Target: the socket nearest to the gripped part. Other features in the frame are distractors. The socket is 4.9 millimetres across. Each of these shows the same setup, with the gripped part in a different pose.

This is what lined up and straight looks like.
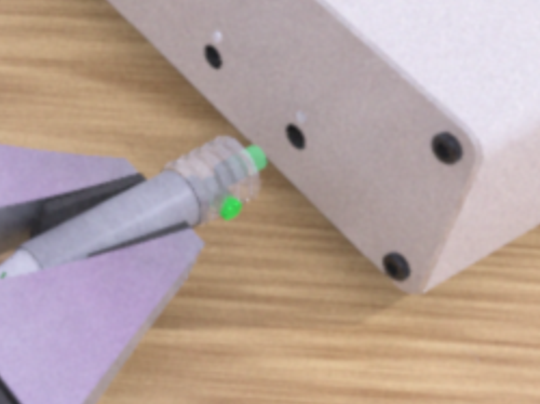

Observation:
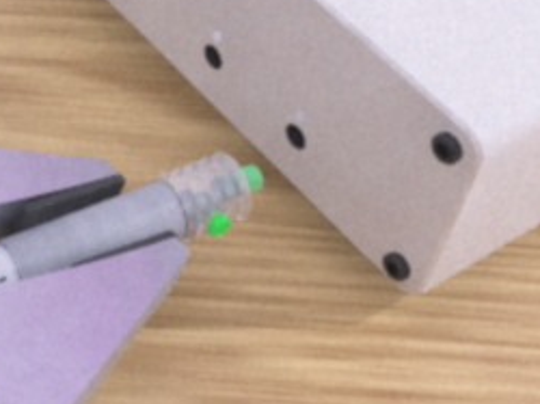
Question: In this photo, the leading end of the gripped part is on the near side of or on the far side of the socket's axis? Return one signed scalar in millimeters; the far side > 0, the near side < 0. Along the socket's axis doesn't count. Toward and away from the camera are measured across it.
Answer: -1.4
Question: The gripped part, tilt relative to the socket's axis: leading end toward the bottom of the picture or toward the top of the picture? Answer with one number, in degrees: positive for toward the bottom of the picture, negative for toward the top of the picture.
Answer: 6
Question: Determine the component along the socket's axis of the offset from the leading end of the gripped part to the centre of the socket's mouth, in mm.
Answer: 11.7 mm
